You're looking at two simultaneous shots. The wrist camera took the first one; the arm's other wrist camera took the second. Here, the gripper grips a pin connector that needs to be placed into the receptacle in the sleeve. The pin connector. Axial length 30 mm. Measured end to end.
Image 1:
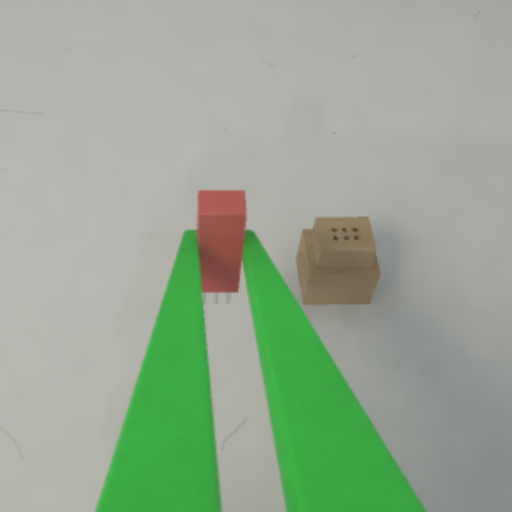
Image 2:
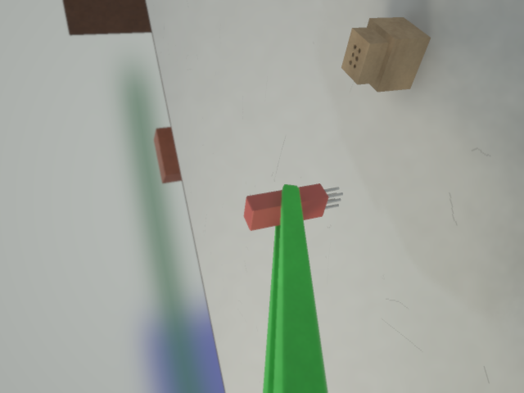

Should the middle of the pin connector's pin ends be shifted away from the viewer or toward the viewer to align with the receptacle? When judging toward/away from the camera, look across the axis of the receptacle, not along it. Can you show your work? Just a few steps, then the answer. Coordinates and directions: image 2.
Image 2: tip at (338, 196), receptacle at (354, 56)
Image 1: tip at (215, 297), receptacle at (345, 233)
Let g be the gap along the axis, d the offset away from image 2's camera, and s the offset downward in image 2
s ≈ 42.1 mm
In image 2 it looks 4.9 mm out along the axis: 0.84 g + 0.54 d - 0.1 s = 4.9
In image 1 it looks -22.3 mm across the axis (right is positive): -0.86 d - 0.5 s = -22.3
Solving: g = 9.9 mm, d = 1.5 mm
=> toward
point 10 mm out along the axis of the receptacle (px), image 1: (353, 206)
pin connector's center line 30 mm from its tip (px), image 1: (222, 201)
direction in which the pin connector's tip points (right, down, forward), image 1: [0.01, 0.63, 0.77]
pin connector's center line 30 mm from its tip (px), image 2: (248, 213)
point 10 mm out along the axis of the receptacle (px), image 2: (325, 58)
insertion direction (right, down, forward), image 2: [0.93, -0.16, 0.34]
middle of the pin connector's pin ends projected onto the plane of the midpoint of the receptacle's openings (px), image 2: (364, 192)
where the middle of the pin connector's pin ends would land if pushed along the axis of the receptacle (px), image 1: (212, 322)
